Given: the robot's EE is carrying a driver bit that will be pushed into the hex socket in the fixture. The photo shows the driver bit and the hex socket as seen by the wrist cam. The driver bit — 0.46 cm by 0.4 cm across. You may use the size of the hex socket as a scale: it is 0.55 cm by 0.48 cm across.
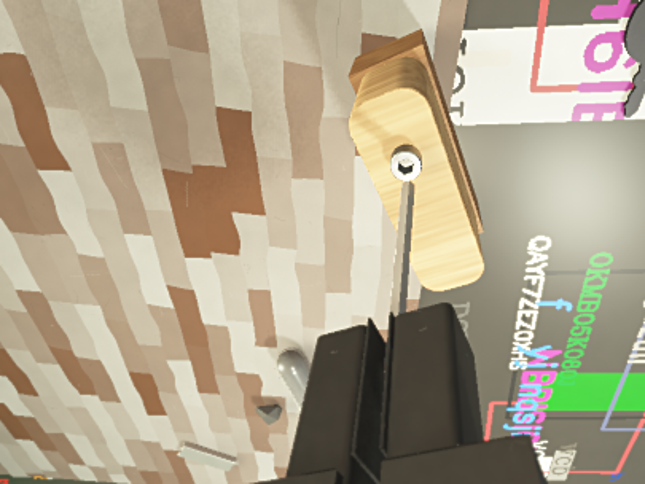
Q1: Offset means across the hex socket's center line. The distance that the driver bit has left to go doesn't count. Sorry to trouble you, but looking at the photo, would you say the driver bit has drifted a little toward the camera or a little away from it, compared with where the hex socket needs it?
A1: away
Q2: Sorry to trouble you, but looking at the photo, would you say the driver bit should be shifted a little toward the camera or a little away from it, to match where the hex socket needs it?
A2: toward
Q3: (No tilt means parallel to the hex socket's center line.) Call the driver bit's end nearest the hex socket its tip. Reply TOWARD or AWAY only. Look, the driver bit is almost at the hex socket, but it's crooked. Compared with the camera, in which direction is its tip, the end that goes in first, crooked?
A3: TOWARD
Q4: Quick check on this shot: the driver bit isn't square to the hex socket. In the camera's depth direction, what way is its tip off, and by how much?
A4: Toward the camera, 11.4°
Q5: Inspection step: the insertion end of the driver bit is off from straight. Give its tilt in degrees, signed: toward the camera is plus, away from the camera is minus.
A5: 11.4°
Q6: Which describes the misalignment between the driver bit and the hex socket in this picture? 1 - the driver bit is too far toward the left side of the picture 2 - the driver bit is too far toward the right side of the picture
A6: 2
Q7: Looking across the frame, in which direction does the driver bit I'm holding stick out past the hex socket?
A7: To the right.
